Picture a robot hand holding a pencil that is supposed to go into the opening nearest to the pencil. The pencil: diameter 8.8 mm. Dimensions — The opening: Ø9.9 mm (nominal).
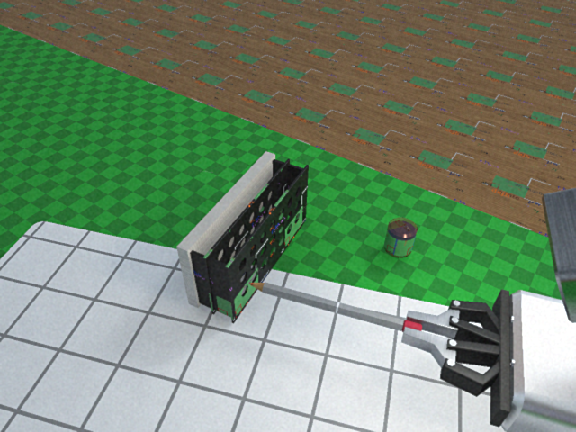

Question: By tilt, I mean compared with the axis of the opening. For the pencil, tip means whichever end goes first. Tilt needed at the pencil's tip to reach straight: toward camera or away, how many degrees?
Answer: Away, 5°
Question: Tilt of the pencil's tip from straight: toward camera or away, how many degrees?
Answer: Toward, 5°
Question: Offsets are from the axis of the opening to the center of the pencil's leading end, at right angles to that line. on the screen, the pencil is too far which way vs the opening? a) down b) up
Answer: a
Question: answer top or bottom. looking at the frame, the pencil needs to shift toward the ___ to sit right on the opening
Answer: top
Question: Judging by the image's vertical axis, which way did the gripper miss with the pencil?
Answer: Down
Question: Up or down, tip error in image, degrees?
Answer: Down 7°
